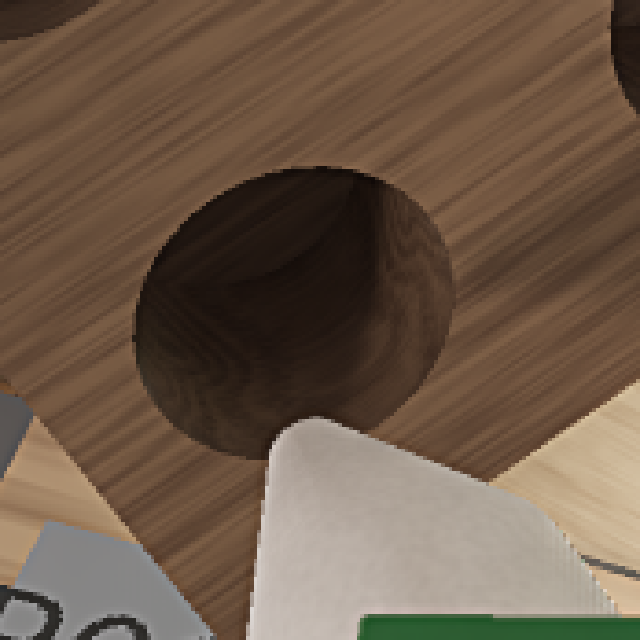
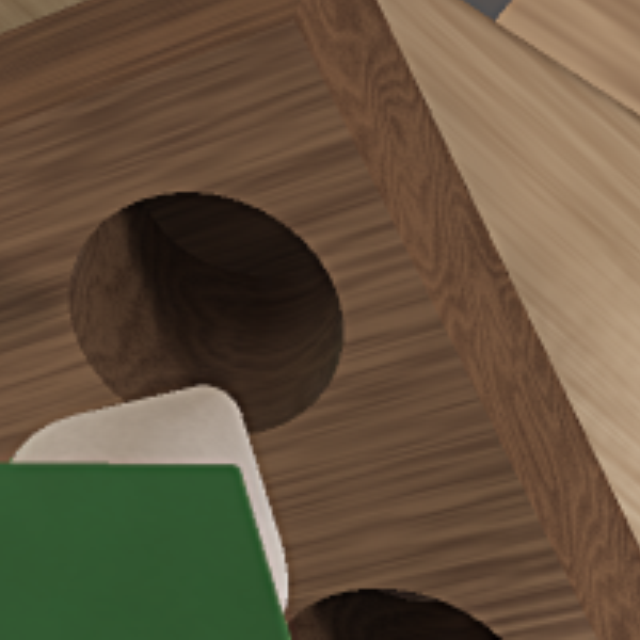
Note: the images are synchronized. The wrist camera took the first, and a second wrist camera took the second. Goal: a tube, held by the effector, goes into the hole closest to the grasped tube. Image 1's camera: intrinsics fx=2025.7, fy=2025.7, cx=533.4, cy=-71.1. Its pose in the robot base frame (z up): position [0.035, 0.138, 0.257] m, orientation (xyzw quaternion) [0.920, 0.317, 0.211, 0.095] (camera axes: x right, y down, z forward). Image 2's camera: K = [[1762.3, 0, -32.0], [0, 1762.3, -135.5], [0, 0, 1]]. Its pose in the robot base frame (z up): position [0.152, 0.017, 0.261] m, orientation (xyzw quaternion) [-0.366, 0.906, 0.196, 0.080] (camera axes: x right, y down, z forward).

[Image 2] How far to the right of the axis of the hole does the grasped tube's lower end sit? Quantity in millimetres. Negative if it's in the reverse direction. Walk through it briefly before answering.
Tip at (209, 416), hole at (203, 316)
Gap along the axis ≈ 16.4 mm
Pushed straight in, it lands at (239, 311)
Its miss has a component of 32.7 px right
Scale that way ≈ 11.28 px/mm
Offset = 32.7 / 11.28 = 2.9 mm
Final answer: 2.9

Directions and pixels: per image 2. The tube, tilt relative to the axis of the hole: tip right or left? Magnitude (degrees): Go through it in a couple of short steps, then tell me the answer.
Tip at (209, 416)
10 mm back along its center line: (174, 481)
If it were straight, that would be at (188, 492)
The difference has a component of 16.0 px left
At about 13.36 px/mm, that's 16.0 / 13.36 = 1.2 mm
Its rear end leans asin(1.2 / 10) = 7° that way, so its tip points right
Final answer: right, 7°

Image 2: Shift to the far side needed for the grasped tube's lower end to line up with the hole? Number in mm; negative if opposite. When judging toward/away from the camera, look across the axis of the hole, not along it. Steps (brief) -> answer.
Image 2: tip at (209, 416), hole at (203, 316)
Image 1: tip at (306, 451), hole at (298, 316)
Let g be the gap along the axis, d the offset away from image 2's camera, and s the offset to the right in image 2
s ≈ 2.9 mm
In image 2 it looks 7.4 mm out along the axis: 0.54 g + 0.84 d - 0.01 s = 7.4
In image 1 it looks 8.6 mm out along the axis: 0.53 g - 0.73 d - 0.44 s = 8.6
Solving: g = 16.3 mm, d = -1.7 mm
Final answer: 1.7

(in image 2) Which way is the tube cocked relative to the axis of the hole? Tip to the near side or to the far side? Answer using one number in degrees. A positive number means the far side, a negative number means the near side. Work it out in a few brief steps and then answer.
If it were straight, the tube would be seen about 36° from end-on
It's seen about 33° from end-on
Its rear end leans 36 - 33 = 3° to the near side, so its tip points to the far side
Final answer: 3

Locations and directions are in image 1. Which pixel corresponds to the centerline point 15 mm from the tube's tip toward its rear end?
(385, 589)

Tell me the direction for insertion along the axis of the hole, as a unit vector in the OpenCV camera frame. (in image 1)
[-0.33, -0.31, 0.89]

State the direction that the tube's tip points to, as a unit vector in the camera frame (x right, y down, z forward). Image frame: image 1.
[-0.43, -0.36, 0.83]

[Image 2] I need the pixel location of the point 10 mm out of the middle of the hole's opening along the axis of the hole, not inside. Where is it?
(183, 378)

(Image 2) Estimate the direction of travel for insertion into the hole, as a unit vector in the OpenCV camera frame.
[0.29, -0.30, 0.91]

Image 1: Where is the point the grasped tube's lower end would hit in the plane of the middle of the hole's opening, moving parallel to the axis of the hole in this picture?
(257, 336)
